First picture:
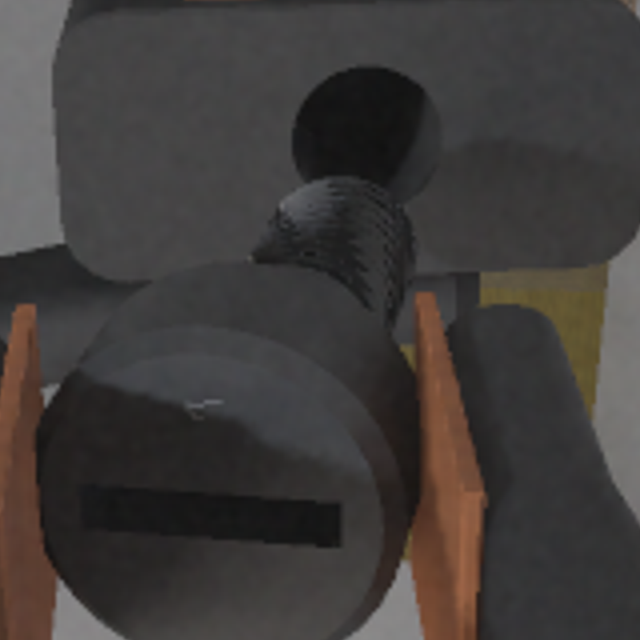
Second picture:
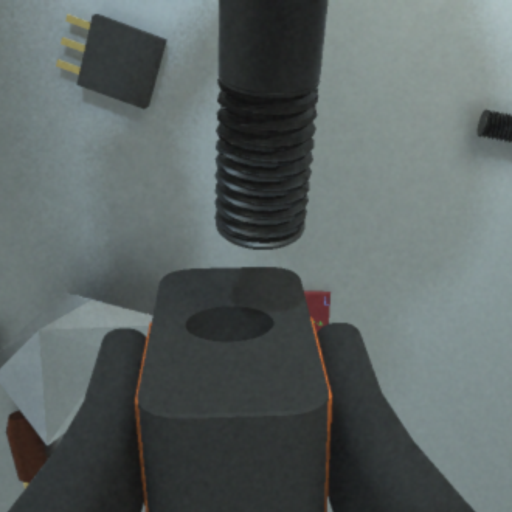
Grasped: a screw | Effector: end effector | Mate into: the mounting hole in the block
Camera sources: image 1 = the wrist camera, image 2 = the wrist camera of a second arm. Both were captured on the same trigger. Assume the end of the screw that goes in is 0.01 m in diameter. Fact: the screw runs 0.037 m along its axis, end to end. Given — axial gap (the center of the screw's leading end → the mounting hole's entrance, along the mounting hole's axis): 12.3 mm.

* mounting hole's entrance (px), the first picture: (367, 141)
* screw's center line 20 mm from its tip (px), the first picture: (281, 371)
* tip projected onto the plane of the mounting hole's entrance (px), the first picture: (332, 193)
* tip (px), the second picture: (259, 227)
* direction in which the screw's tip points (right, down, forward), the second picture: [-0.04, 0.74, 0.67]
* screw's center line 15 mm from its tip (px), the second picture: (268, 89)
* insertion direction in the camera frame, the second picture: [0.02, 0.88, 0.48]
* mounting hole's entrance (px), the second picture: (229, 323)
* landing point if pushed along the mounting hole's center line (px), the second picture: (260, 330)

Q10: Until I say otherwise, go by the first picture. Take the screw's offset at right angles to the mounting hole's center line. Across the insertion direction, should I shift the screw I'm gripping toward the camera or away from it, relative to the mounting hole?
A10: I should shift it toward the camera.

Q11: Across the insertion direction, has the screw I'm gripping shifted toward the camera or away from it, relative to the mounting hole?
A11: It has shifted away from the camera.
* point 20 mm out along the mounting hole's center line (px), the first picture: (392, 226)

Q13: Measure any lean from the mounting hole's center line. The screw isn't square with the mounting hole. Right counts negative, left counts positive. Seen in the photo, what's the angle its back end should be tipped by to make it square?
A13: -14°
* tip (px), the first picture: (343, 246)
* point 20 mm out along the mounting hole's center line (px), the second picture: (224, 150)
